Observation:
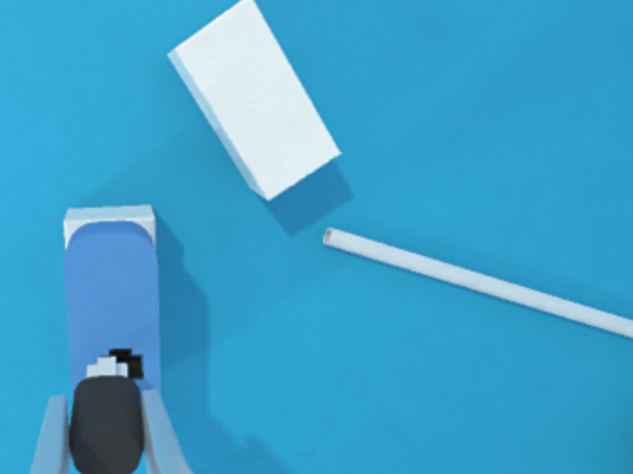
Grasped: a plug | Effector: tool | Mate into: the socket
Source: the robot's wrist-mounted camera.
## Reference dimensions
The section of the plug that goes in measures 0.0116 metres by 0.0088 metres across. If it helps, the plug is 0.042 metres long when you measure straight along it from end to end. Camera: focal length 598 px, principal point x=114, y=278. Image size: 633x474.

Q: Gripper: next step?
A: Shift the plug 4 mm right and 1 mm to the far side. Then guide it straight in.
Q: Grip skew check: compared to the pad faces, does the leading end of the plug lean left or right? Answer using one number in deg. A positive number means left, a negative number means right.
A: -2
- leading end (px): x=107, y=373
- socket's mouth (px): x=121, y=367
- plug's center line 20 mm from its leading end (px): x=107, y=407
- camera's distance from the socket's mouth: 18.7 cm
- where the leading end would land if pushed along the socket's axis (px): x=107, y=364
